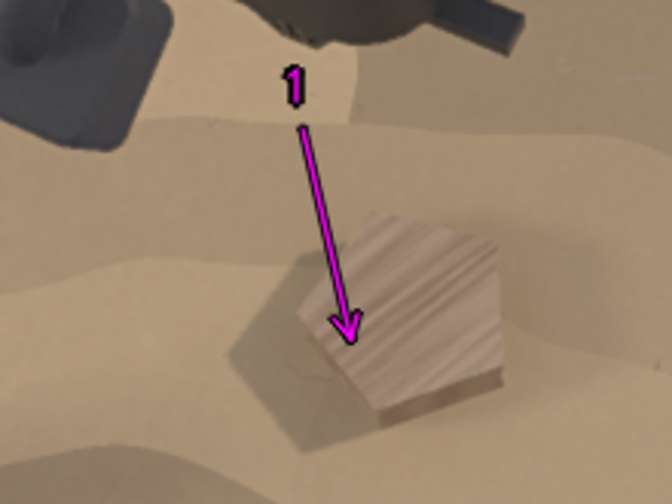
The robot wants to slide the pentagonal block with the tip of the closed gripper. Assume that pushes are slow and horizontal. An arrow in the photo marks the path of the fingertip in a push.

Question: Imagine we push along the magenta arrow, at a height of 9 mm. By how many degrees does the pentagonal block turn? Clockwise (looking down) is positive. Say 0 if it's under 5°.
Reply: -25
